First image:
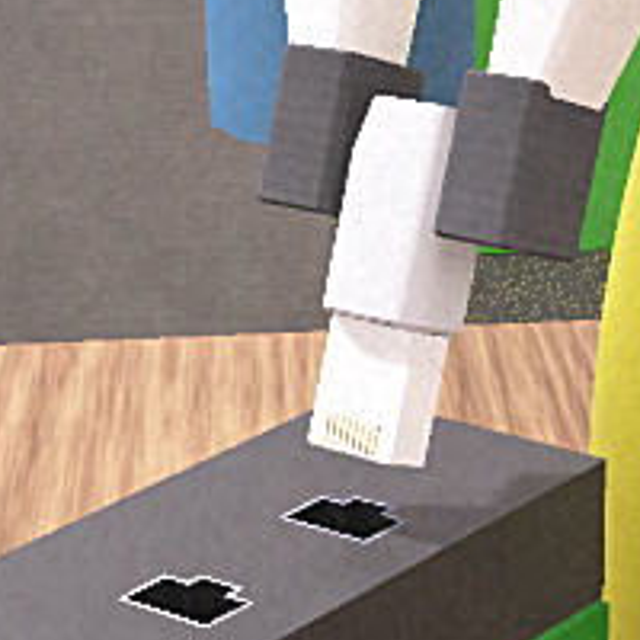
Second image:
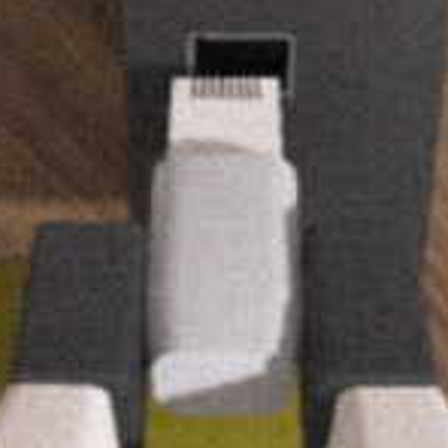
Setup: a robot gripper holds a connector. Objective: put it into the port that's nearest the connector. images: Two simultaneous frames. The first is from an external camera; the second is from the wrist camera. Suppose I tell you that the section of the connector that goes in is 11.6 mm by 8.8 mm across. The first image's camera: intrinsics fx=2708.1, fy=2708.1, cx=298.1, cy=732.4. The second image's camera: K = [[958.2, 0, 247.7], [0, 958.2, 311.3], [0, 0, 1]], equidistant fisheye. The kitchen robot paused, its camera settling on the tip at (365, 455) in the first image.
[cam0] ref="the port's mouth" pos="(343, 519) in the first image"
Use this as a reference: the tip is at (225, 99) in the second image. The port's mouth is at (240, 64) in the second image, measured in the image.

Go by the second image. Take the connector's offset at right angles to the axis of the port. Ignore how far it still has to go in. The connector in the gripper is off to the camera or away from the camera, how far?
Away from the camera, 2.1 mm.

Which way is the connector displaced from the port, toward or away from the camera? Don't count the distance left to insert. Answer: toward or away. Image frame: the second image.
away

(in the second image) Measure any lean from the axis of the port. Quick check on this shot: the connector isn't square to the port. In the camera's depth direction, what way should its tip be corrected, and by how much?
Away from the camera, 21.3°

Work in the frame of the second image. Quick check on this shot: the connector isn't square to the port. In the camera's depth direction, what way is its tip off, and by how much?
Toward the camera, 21.3°
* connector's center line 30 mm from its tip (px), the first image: (418, 189)
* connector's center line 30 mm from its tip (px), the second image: (223, 304)
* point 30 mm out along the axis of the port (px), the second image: (241, 152)
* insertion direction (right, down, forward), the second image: [-0.01, -0.51, 0.86]
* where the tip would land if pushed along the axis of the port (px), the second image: (226, 81)
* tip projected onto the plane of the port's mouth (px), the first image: (366, 516)
